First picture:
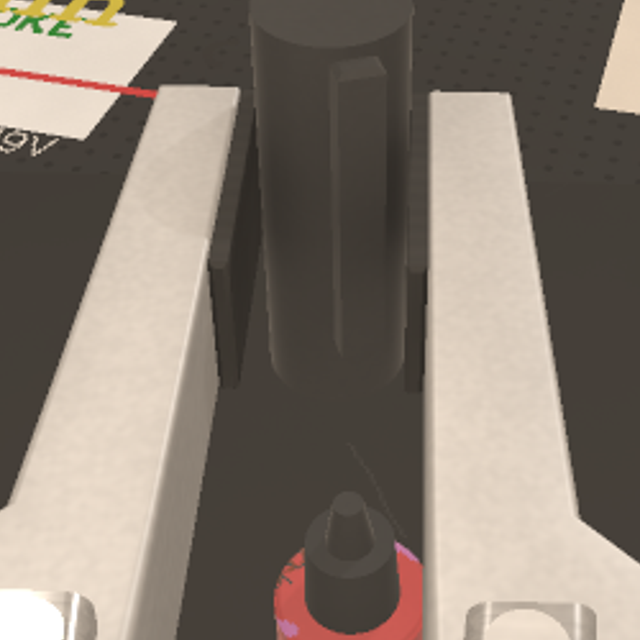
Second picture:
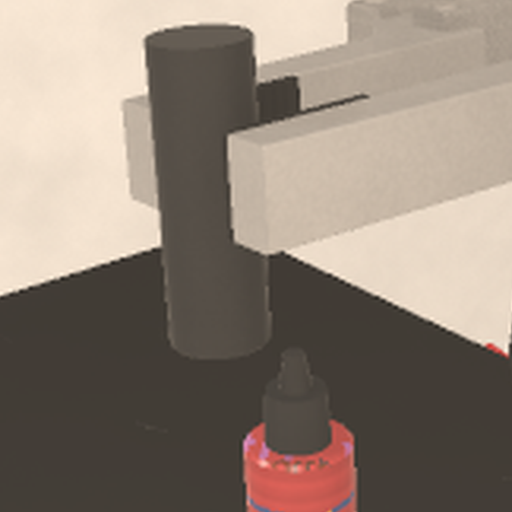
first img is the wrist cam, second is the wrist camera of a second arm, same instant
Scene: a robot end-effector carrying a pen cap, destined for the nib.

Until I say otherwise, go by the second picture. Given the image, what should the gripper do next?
Shift the pen cap 9.6 mm right and 8.5 mm farther from the camera. Then push it straight on.
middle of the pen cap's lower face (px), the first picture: (338, 353)
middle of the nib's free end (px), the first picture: (348, 503)
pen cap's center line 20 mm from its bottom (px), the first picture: (334, 192)
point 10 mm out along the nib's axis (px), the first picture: (344, 429)
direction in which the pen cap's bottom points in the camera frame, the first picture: [-0.02, 0.79, 0.61]
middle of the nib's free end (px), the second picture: (293, 352)
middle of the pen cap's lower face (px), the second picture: (220, 339)
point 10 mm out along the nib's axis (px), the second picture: (290, 284)
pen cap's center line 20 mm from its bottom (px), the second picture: (209, 190)
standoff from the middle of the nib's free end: 6.7 mm
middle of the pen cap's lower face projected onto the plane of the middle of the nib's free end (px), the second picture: (224, 385)
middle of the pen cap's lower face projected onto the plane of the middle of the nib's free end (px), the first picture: (340, 401)
